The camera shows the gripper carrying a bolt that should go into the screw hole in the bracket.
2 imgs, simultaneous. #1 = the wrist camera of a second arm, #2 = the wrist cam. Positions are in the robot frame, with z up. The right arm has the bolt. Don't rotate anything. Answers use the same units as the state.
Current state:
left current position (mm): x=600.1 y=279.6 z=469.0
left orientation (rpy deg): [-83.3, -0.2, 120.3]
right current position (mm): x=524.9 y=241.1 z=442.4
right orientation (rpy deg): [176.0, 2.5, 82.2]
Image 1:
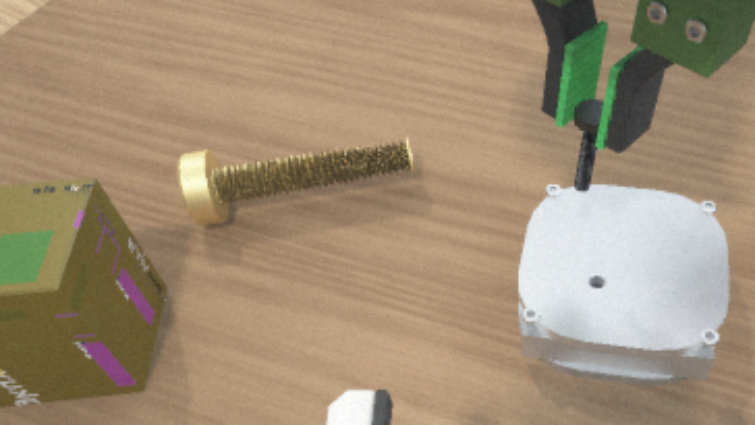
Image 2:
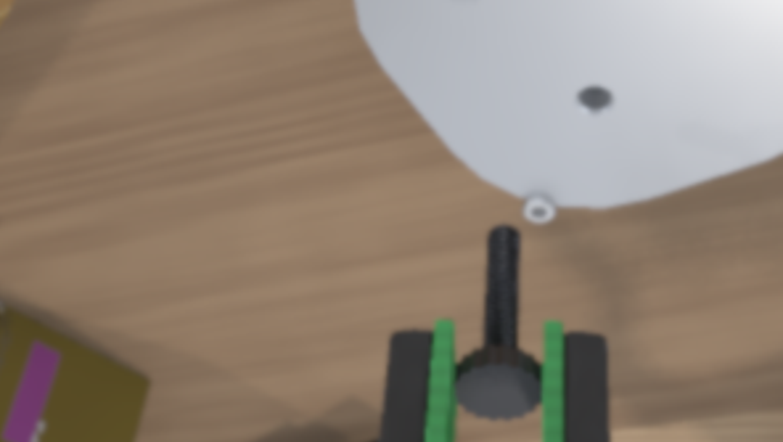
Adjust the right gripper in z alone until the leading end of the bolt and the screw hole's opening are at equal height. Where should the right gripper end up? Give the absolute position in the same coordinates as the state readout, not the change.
x=524.9 y=241.1 z=415.4
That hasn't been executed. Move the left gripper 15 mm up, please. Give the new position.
x=600.1 y=279.6 z=484.0
